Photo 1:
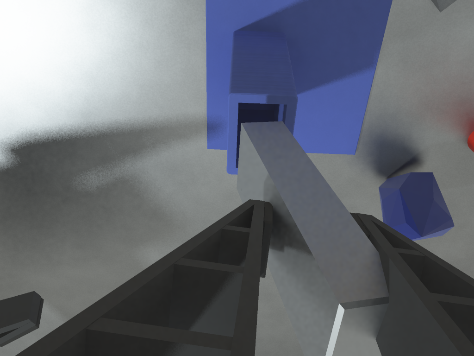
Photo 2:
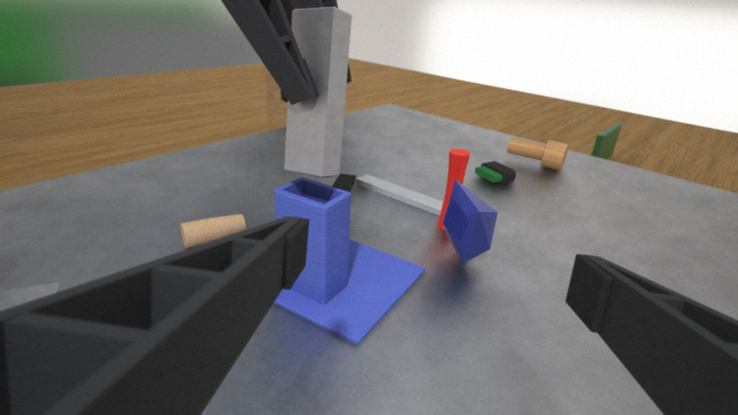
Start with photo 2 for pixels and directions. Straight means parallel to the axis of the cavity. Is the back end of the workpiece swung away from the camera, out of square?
Yes
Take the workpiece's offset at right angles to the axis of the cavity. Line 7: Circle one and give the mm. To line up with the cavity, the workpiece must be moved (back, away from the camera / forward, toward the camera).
Back, away from the camera, 0.8 mm
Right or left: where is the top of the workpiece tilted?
right
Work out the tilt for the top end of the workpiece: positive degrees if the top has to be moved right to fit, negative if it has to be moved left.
-4.0°
